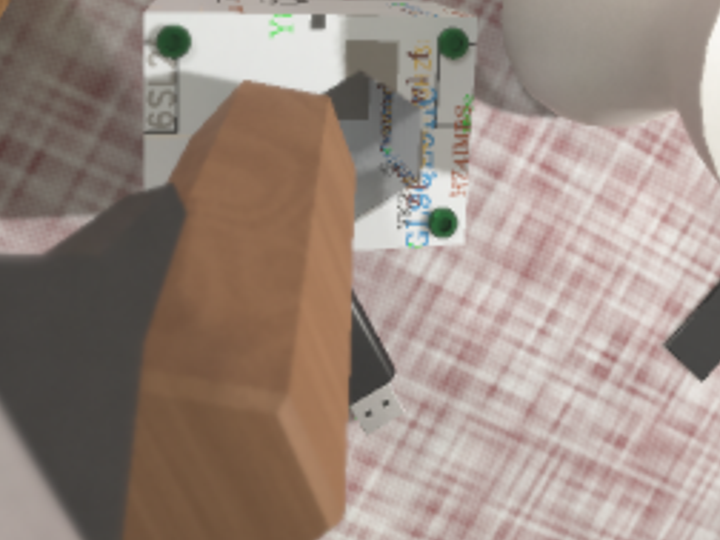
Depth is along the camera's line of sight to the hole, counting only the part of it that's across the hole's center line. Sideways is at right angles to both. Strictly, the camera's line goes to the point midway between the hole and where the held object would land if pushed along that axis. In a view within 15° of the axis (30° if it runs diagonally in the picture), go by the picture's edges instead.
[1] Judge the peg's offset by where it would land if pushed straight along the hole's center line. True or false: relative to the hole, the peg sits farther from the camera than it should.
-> False
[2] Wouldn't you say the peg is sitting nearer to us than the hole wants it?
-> Yes
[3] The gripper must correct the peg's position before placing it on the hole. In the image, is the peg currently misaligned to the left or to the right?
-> To the left
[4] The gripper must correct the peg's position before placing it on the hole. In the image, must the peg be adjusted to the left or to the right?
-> To the right
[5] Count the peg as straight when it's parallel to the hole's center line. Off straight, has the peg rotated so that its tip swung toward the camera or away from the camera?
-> Toward the camera
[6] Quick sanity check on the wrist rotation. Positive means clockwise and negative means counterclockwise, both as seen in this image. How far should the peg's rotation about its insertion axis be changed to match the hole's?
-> 21°
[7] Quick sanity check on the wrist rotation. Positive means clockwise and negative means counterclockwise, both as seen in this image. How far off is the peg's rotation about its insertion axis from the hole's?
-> -21°
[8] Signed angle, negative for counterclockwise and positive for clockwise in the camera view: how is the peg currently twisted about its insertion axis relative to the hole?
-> -21°
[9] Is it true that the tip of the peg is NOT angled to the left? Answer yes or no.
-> yes
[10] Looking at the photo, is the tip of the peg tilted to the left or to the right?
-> To the right.
